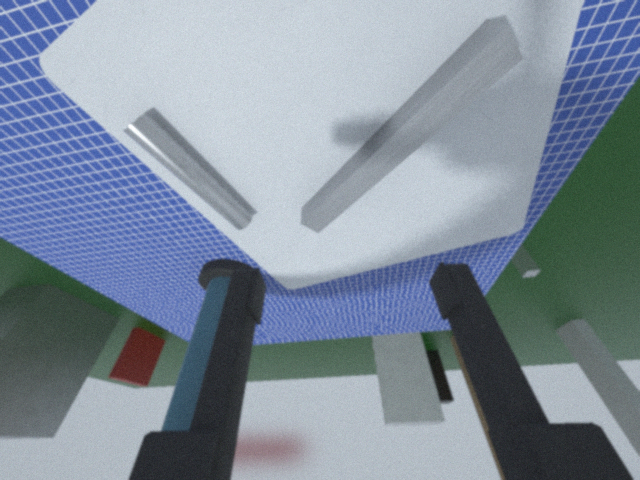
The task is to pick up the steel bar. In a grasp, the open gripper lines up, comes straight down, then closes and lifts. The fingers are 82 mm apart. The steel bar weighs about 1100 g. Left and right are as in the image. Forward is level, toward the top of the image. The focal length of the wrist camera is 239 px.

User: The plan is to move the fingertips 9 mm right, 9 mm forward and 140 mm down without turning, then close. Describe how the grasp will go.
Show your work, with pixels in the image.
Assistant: Open fingertips: (295, 128) and (393, 124)
Their height above the table: 10 mm
Way in: a finger hits the steel bar at (399, 128).
Answer: A finger hits the steel bar on the way in.

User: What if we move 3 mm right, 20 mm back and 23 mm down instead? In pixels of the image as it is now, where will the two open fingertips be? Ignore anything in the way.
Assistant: (279, 262) and (414, 258)

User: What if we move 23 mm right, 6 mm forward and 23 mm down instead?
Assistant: (310, 233) and (465, 227)
